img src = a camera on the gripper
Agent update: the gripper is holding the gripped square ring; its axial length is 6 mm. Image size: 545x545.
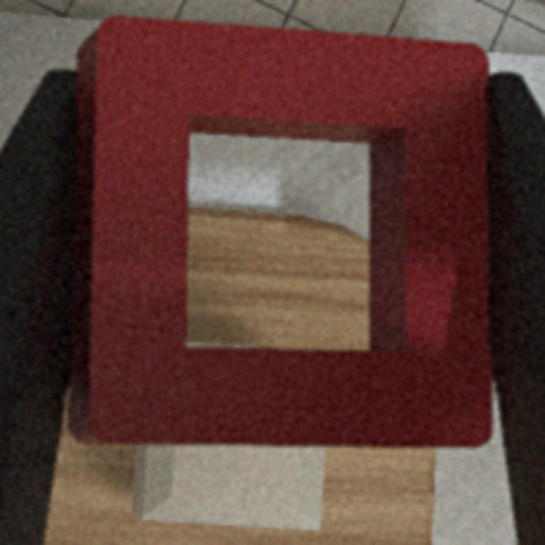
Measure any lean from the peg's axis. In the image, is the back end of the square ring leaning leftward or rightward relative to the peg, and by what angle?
Rightward, 12°
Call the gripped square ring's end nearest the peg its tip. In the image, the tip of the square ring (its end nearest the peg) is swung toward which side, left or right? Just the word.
left
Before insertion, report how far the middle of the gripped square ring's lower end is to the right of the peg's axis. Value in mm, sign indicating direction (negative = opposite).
0
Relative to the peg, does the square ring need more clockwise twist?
Yes.
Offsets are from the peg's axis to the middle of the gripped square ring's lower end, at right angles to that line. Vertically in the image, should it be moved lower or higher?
Lower
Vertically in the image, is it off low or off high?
High
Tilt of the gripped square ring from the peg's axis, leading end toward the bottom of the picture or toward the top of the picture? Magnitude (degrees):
0°
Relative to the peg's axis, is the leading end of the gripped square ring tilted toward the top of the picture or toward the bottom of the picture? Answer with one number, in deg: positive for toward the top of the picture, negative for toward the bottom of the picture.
0
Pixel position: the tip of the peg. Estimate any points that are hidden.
[239, 434]
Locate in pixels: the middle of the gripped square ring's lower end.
[266, 245]
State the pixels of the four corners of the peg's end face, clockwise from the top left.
[181, 367], [305, 375], [298, 502], [172, 494]
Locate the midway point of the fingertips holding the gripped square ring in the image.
[283, 149]
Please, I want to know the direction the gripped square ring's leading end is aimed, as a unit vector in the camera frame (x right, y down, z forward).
[-0.30, 0.16, 0.94]
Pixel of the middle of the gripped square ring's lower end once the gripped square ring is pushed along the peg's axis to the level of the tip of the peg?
[245, 269]
